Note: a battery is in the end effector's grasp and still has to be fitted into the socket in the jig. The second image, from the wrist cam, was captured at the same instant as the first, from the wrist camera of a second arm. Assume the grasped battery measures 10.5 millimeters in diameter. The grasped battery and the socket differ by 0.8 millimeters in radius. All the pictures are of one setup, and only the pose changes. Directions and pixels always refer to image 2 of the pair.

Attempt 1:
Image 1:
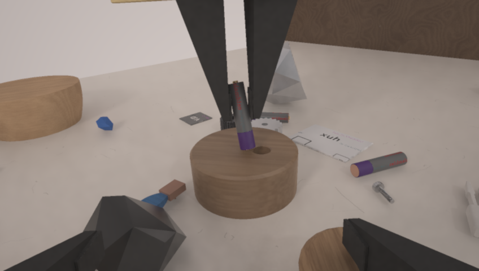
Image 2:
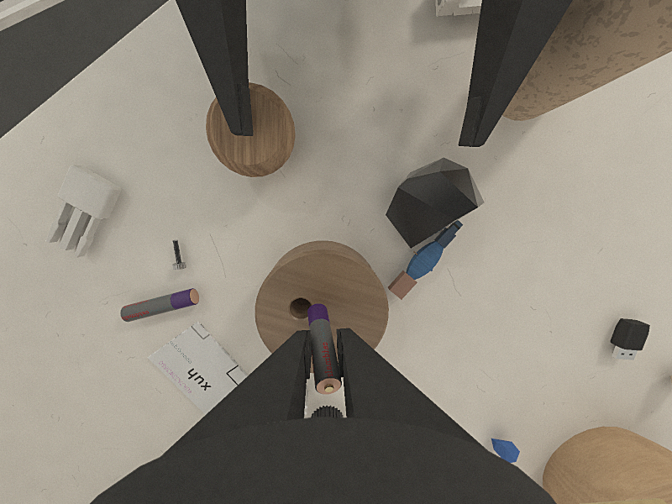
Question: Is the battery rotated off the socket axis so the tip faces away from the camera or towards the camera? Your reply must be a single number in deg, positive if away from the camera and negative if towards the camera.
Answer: -14
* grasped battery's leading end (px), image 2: (317, 310)
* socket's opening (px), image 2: (300, 309)
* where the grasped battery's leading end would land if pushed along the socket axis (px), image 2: (317, 309)
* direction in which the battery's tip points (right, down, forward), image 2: [-0.16, -0.46, 0.87]

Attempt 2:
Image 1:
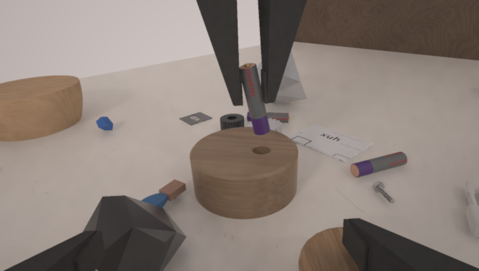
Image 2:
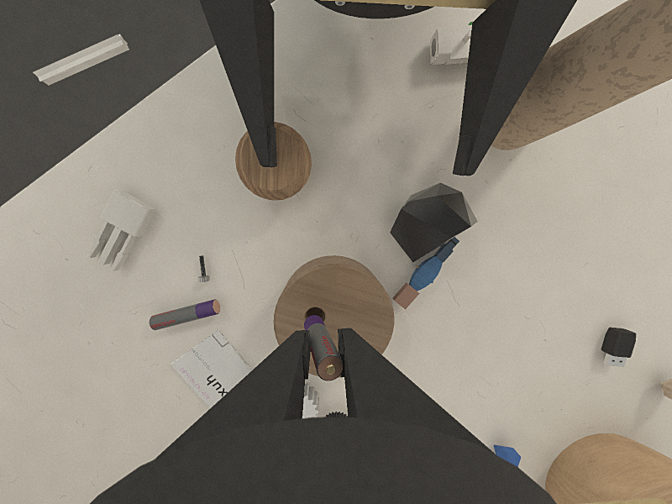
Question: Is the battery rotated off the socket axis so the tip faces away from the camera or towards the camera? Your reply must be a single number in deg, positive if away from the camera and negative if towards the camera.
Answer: 4
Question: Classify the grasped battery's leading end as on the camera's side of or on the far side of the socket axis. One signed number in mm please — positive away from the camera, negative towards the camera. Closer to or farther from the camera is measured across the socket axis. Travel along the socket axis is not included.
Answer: -2.2
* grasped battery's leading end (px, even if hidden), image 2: (313, 324)
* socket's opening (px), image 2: (315, 317)
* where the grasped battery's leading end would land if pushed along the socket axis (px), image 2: (314, 313)
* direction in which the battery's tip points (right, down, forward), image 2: [-0.23, -0.10, 0.97]

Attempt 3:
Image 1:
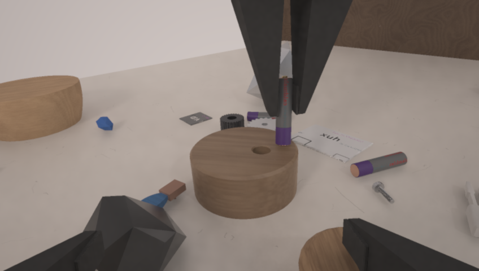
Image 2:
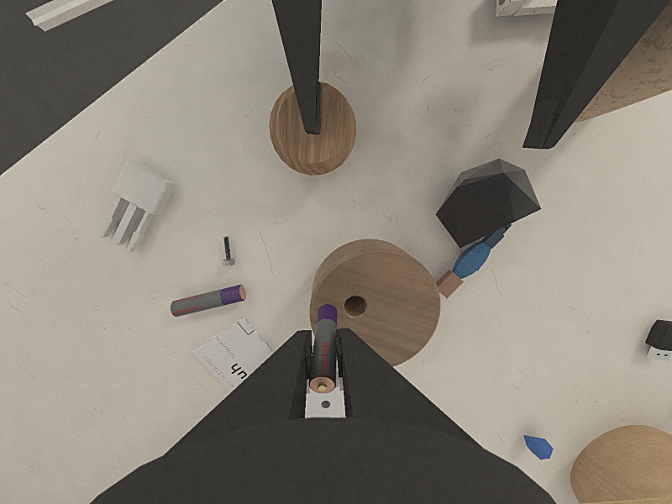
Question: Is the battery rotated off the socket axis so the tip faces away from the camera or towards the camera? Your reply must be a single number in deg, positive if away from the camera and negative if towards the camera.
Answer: -12
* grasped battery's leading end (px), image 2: (327, 311)
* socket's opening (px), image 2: (355, 306)
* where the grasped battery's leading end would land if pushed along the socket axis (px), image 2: (327, 310)
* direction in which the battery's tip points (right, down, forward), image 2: [0.02, -0.43, 0.90]

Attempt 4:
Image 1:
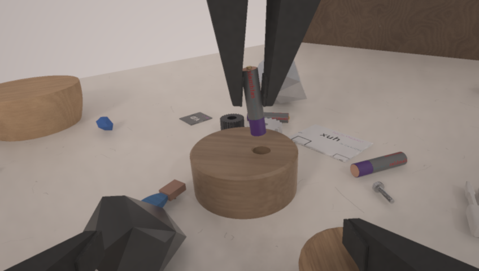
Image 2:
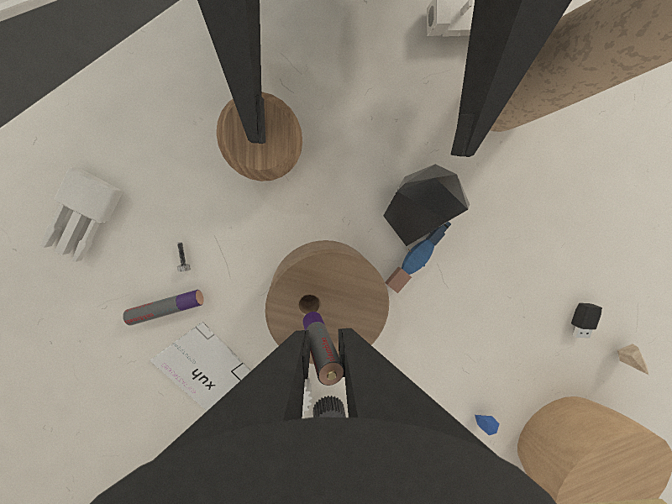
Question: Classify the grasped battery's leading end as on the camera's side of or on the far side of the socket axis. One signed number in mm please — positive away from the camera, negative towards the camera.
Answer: 4.3
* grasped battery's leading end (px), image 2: (312, 320)
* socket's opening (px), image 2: (309, 305)
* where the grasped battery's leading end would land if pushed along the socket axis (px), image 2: (311, 312)
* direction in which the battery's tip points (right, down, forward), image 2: [-0.25, -0.21, 0.95]
